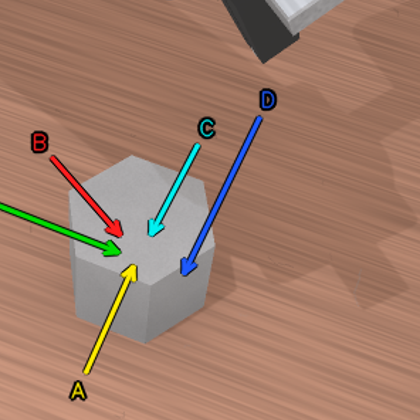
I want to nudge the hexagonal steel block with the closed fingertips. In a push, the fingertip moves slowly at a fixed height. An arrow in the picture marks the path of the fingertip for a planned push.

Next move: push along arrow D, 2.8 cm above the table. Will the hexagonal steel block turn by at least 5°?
Yes
